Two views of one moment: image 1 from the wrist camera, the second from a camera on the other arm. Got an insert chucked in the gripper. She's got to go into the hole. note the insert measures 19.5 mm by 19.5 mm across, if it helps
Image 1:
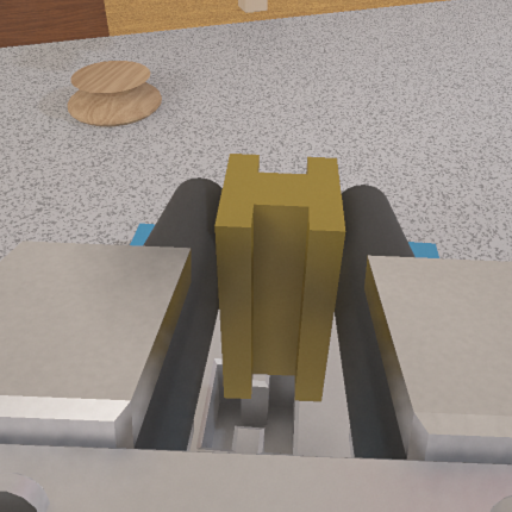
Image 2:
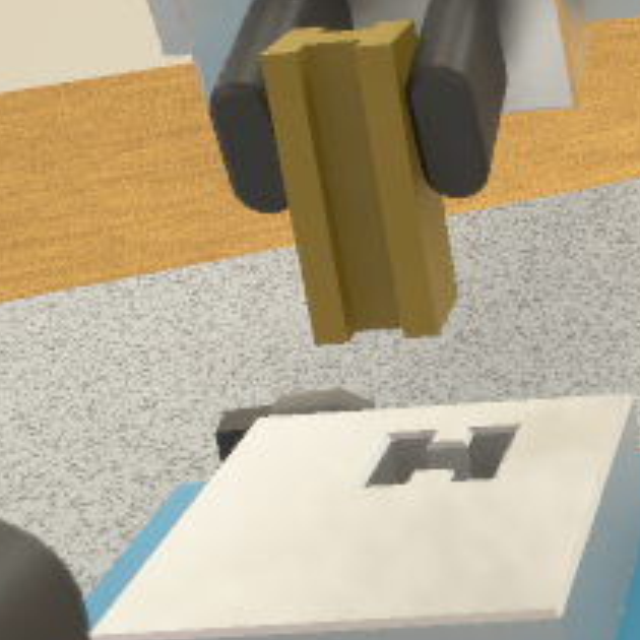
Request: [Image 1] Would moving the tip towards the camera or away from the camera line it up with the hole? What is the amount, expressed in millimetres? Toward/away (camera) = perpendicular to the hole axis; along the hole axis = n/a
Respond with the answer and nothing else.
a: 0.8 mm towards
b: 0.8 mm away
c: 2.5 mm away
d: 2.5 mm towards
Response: c
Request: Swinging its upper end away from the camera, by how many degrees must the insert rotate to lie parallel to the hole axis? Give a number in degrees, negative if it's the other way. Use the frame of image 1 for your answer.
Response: 0
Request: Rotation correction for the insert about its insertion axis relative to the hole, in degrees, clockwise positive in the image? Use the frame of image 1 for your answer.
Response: +2
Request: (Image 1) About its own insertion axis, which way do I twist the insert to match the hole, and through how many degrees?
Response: Clockwise, through 2 degrees.
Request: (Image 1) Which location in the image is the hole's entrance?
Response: x=252, y=403
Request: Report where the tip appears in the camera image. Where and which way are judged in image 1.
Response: x=274, y=356
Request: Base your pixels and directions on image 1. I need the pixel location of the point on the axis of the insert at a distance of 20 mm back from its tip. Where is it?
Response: x=277, y=294
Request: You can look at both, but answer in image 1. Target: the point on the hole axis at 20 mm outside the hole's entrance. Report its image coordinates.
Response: x=252, y=354
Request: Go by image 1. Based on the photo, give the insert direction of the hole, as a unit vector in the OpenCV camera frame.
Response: [-0.04, 0.83, 0.56]
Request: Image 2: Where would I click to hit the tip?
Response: x=388, y=320
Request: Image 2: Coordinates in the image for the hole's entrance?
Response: x=439, y=455
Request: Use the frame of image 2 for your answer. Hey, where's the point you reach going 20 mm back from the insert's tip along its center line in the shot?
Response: x=367, y=200
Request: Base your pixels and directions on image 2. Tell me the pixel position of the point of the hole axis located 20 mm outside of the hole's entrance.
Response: x=419, y=340
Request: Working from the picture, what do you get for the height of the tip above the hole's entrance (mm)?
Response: 23.0
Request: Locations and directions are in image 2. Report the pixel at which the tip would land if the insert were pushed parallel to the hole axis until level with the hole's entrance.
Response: x=411, y=451
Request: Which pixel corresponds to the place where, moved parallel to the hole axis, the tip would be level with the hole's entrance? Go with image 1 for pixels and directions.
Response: x=272, y=413
